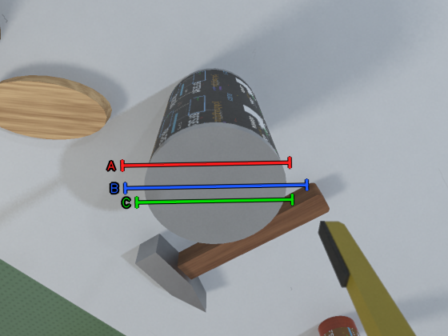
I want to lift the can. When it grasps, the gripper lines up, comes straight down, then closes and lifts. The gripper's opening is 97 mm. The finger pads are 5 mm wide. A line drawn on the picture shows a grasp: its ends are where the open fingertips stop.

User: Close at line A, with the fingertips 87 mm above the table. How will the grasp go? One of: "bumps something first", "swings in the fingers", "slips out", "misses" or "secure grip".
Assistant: secure grip
